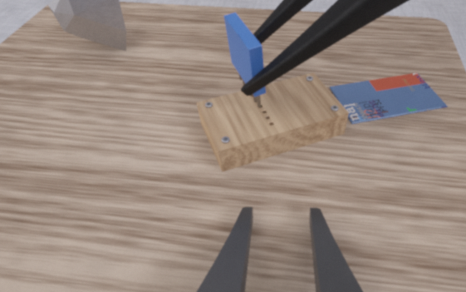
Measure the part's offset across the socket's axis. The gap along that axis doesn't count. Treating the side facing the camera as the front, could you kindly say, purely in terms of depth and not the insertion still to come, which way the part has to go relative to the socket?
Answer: Toward the front

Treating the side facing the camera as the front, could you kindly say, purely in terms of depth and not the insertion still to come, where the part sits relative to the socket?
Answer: Behind it

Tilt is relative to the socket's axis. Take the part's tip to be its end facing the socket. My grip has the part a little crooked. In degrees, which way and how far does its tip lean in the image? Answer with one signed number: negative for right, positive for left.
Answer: -2.7°

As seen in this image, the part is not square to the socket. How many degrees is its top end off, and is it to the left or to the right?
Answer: 2.7 degrees, to the left

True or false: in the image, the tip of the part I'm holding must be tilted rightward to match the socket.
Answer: False

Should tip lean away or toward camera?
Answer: toward

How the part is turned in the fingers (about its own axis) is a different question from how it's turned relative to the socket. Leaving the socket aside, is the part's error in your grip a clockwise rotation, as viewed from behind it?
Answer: No

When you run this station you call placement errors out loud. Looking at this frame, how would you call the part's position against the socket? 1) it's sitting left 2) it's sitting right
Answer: 1

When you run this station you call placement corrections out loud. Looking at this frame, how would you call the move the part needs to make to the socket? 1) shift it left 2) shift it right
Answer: 2

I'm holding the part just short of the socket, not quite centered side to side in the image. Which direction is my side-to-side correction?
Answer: Rightward.
